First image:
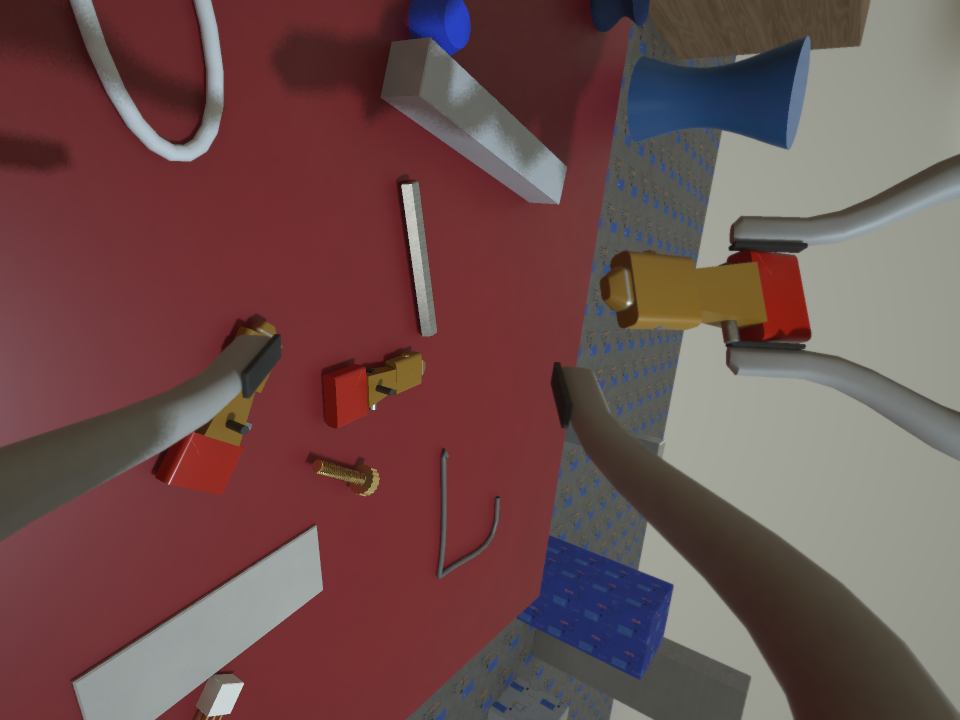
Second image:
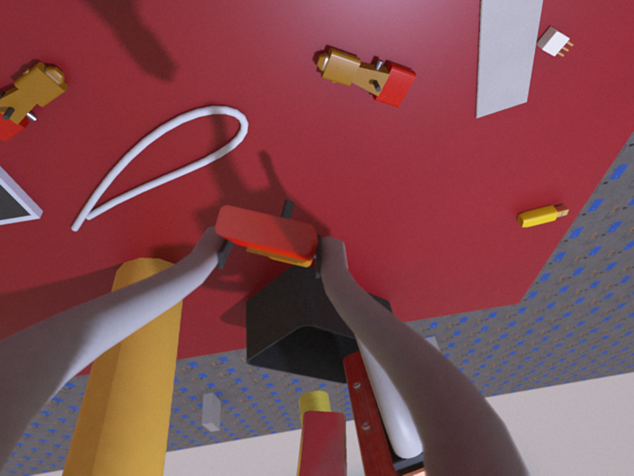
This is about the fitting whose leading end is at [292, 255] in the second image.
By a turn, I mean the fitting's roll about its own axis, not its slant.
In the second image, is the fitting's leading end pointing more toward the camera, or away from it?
Away

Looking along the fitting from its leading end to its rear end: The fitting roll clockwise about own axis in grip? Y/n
No

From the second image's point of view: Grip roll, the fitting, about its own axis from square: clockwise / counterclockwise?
Clockwise

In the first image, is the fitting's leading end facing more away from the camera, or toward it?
Toward

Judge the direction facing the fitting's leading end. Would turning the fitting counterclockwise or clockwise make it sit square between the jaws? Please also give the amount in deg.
Clockwise, 8.3°
